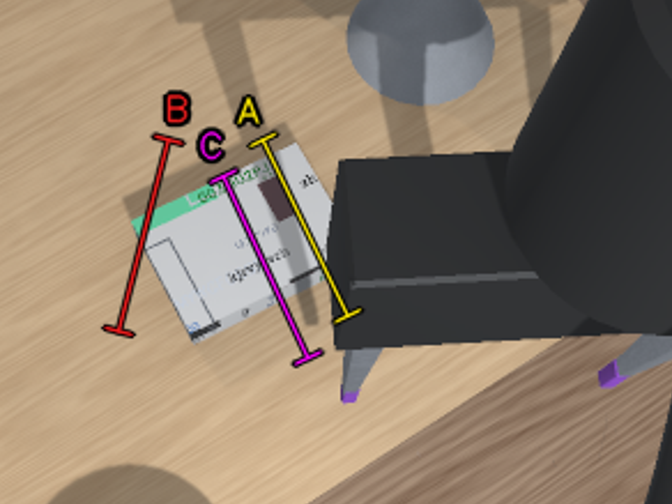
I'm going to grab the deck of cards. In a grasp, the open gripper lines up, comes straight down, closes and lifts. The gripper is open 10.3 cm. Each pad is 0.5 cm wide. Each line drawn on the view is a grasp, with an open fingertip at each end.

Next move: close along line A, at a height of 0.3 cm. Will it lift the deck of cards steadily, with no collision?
Yes
